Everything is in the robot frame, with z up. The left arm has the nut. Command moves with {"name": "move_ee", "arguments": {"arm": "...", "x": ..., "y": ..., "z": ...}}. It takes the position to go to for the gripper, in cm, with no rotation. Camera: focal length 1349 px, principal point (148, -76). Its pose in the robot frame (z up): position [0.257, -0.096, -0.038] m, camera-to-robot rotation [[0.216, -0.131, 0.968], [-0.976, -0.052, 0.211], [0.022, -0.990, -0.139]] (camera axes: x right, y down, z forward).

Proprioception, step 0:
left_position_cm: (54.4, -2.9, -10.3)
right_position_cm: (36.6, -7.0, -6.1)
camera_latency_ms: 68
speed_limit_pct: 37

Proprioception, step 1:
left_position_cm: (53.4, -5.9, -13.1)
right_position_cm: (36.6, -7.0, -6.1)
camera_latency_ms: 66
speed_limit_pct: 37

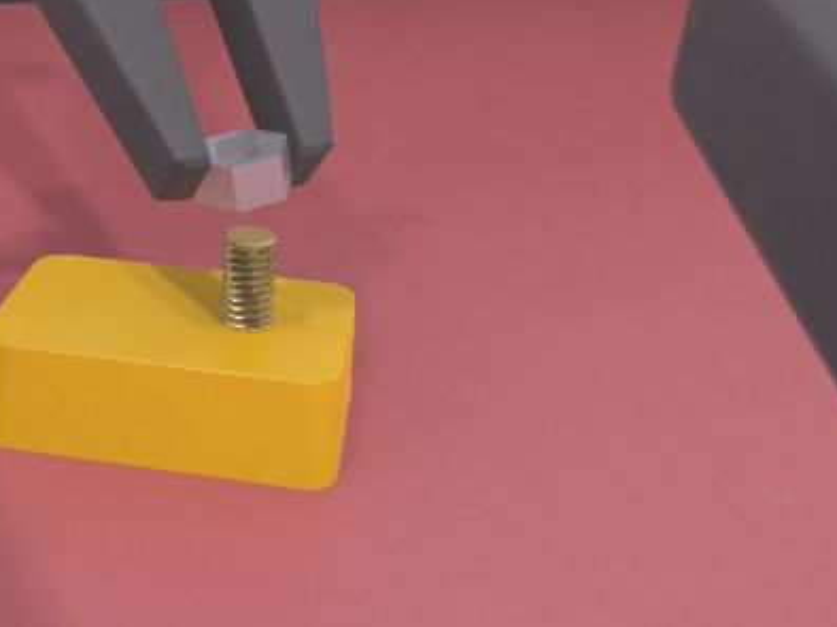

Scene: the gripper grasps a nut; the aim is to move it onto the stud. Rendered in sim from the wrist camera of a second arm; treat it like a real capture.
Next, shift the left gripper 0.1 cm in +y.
{"name": "move_ee", "arguments": {"arm": "left", "x": 53.4, "y": -5.8, "z": -13.1}}
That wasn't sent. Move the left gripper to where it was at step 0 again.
{"name": "move_ee", "arguments": {"arm": "left", "x": 54.4, "y": -2.9, "z": -10.3}}
